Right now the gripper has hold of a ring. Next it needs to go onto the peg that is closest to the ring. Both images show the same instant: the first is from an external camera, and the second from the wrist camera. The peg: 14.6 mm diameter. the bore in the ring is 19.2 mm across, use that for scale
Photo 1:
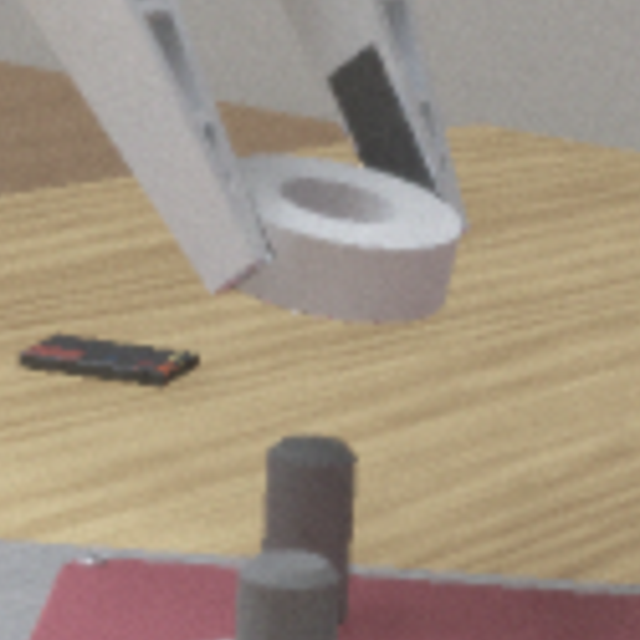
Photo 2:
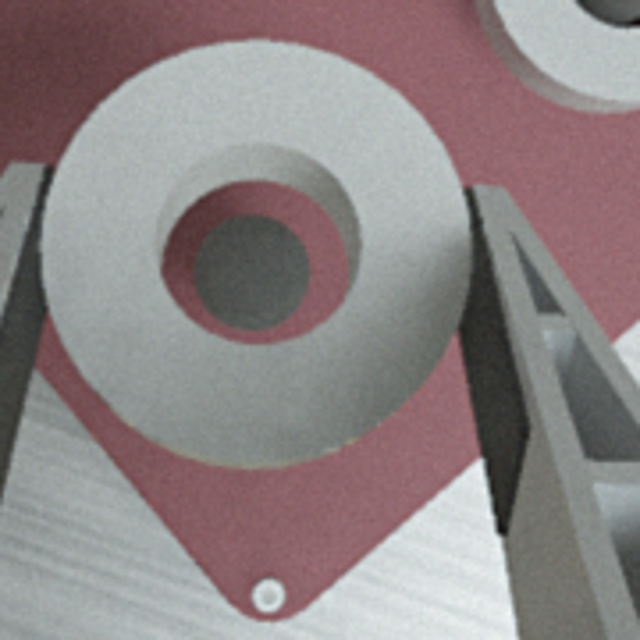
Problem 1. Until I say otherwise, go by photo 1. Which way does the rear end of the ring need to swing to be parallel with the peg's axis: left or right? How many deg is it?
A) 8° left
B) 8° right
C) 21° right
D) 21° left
A
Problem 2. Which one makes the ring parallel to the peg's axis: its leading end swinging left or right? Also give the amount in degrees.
8° right
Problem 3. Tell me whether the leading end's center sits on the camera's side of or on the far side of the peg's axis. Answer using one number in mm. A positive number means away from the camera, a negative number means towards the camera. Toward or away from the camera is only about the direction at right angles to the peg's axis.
0.0
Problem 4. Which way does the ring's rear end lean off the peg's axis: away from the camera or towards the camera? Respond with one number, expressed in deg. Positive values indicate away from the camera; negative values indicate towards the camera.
-8
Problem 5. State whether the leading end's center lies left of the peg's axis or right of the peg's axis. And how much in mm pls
0.0 mm
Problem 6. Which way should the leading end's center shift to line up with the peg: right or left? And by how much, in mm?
0.0 mm
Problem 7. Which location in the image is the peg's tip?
[313, 442]
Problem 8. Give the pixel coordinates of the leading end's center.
[322, 275]
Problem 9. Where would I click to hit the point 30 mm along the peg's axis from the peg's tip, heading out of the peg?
[323, 260]
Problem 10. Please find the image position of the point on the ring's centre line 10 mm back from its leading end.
[334, 216]
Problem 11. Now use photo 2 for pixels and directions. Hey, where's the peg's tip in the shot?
[252, 272]
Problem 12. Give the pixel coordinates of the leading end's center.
[255, 269]
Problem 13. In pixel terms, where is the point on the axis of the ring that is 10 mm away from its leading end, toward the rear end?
[258, 248]
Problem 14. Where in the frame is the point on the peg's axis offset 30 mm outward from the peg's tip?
[255, 269]
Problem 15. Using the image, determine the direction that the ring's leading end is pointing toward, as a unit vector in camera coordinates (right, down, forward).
[-0.07, 0.27, 0.96]
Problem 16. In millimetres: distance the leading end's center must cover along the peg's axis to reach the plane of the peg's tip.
27.6 mm
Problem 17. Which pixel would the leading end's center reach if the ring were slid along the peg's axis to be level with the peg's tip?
[252, 272]
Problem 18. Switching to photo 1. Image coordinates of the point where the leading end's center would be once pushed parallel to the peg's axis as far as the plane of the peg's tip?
[312, 442]
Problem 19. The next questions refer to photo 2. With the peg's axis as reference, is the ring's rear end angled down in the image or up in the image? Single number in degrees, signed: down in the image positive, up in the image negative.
-11
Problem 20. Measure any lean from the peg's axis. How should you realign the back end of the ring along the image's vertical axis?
Tilt it down
